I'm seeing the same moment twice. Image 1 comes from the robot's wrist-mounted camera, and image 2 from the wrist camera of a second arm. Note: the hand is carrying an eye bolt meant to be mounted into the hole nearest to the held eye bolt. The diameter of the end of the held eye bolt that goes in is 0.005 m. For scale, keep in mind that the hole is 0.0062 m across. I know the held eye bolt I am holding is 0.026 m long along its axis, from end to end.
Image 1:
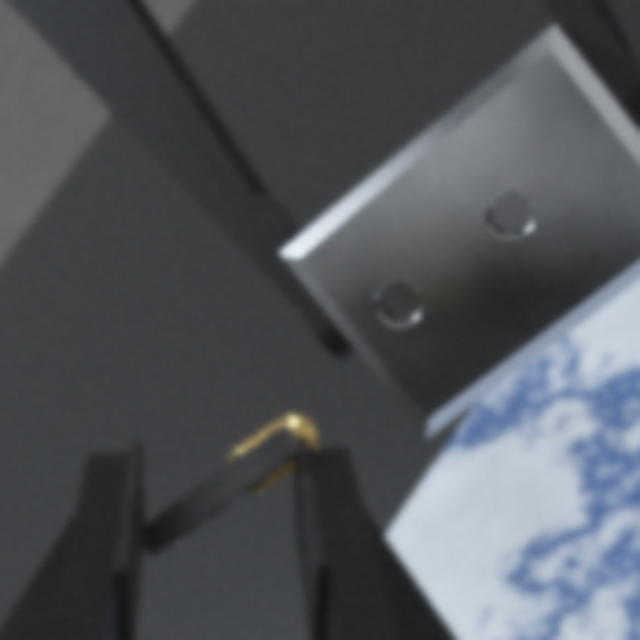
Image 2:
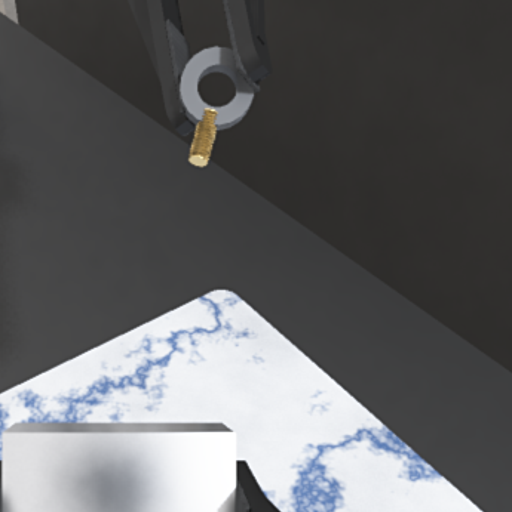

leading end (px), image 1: (297, 436)
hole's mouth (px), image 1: (398, 303)
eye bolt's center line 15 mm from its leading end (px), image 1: (230, 483)
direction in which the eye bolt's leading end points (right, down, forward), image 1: [0.47, -0.33, 0.82]
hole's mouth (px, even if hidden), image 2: (181, 428)
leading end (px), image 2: (197, 161)
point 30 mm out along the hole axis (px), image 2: (181, 304)
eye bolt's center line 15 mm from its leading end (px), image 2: (214, 99)
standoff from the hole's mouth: 65.5 mm
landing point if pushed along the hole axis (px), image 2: (198, 429)
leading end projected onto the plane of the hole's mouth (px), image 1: (383, 330)
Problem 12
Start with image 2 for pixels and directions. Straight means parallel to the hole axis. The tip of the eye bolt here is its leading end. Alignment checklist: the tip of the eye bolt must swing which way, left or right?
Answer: right
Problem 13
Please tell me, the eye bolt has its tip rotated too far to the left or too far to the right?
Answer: Too far to the left.
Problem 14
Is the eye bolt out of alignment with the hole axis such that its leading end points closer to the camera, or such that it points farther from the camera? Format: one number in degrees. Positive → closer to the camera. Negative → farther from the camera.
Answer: -4
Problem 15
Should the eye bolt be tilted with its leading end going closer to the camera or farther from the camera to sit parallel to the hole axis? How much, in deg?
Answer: 4° closer
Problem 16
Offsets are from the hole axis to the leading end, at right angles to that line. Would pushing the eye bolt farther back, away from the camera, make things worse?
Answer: Yes
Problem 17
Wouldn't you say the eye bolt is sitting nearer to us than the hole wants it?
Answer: No
